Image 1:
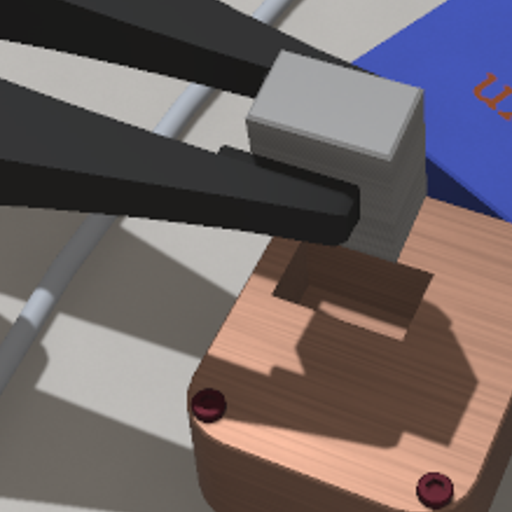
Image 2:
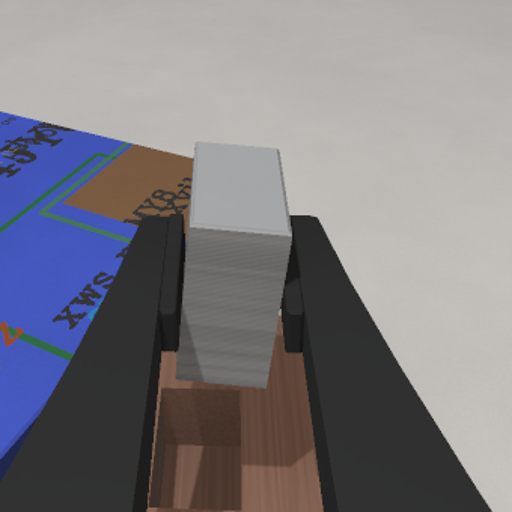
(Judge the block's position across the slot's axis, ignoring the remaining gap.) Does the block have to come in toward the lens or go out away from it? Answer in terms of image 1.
out
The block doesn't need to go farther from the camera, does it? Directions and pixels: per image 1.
Yes, it does.
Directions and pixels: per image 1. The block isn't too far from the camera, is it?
No, it isn't.
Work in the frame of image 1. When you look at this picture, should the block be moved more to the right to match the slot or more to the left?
right
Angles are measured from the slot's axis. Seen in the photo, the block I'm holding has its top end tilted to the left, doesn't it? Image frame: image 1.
Yes
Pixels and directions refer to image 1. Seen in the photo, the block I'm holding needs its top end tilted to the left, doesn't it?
No
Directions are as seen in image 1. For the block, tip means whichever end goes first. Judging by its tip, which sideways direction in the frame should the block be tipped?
Left
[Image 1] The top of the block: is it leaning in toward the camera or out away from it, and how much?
In toward the camera, 6 degrees
